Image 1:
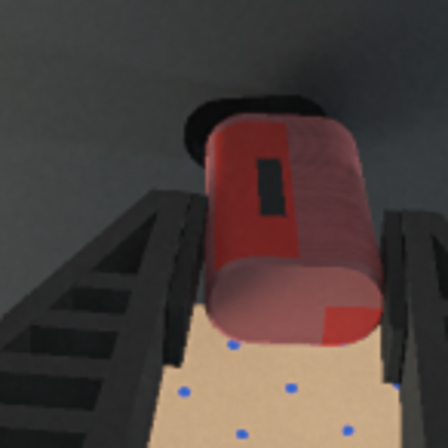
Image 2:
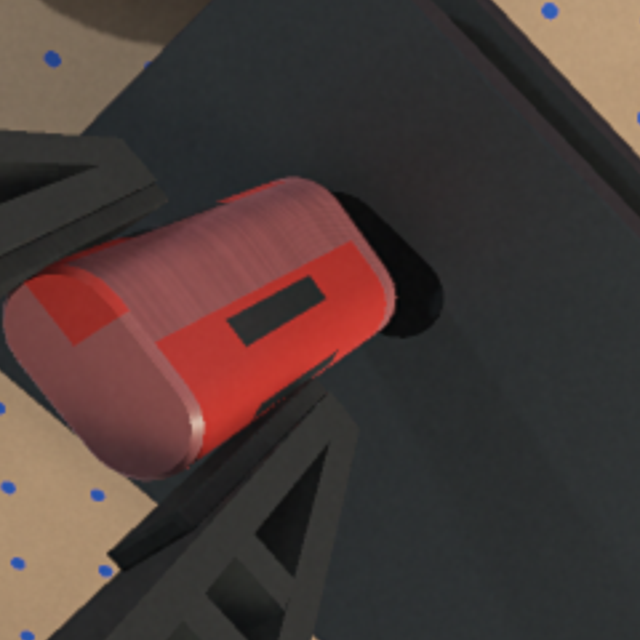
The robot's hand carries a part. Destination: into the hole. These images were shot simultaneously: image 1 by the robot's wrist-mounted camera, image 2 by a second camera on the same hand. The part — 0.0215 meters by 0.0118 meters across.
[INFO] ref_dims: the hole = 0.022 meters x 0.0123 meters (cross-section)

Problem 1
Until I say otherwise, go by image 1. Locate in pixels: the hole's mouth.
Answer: [257, 135]
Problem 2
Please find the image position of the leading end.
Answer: [281, 151]
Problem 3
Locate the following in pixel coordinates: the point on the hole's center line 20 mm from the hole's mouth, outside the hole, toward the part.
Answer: [248, 196]
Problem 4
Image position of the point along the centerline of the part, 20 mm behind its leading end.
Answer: [287, 215]
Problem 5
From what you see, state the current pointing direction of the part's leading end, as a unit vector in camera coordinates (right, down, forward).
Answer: [-0.08, -0.42, 0.90]
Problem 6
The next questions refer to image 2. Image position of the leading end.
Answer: [326, 258]
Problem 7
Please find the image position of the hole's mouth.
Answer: [367, 266]
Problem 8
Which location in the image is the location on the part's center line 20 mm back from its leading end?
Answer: [237, 304]
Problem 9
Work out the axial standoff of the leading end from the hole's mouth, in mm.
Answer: 6
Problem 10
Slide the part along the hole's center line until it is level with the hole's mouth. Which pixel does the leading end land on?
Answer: [344, 243]
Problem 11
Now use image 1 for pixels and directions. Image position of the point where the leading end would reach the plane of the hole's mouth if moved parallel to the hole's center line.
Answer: [283, 134]
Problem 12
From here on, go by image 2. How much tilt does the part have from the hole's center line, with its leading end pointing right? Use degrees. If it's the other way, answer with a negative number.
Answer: 3.1
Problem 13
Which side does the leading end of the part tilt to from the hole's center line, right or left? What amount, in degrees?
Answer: 3.1° right
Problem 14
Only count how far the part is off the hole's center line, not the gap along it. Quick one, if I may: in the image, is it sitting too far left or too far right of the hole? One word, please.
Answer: left
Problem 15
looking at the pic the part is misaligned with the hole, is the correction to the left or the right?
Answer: to the right
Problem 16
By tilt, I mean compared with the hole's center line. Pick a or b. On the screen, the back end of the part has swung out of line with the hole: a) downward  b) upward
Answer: b
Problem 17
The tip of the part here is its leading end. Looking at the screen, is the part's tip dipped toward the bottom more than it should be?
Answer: Yes
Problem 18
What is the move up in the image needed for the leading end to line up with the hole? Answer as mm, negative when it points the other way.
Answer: -3
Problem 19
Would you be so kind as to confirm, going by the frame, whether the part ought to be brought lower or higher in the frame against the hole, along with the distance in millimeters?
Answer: Lower, 3 mm
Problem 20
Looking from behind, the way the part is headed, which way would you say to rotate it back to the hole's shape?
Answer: Counterclockwise.
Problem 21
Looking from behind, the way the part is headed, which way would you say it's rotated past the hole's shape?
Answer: Clockwise.
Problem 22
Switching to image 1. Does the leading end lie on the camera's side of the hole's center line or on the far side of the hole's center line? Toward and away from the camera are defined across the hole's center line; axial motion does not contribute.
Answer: camera's side
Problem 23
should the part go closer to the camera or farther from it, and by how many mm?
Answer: farther from the camera, 1 mm
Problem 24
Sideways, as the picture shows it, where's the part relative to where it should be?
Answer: Too far right
